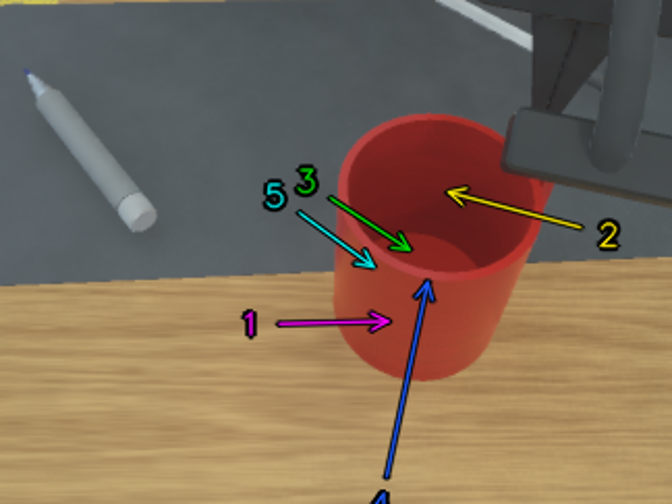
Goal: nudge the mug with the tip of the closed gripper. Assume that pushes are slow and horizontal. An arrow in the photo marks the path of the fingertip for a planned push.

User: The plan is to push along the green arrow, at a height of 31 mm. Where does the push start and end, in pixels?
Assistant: From (330, 197) to (409, 249)

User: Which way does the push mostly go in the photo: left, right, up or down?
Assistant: right

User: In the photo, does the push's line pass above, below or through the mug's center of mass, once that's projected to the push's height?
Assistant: Through it

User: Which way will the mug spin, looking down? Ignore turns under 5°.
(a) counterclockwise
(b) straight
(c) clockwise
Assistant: b
